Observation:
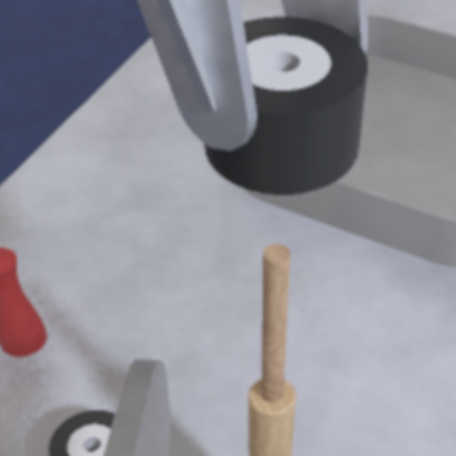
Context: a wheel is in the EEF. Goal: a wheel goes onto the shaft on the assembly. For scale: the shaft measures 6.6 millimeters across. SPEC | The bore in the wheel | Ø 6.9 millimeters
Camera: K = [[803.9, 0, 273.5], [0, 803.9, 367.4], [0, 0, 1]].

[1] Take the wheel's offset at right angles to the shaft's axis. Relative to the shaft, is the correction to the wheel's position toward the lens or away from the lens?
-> Toward the lens

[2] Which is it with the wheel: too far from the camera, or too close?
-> Too far from the camera, 2.6 mm.

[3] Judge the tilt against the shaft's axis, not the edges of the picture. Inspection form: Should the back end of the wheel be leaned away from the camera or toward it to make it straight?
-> The back end should be leaned 2° away from the camera.

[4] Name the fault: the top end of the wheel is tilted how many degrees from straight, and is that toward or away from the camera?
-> 2 degrees toward the camera

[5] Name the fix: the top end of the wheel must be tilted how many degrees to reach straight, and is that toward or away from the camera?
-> 2 degrees away from the camera
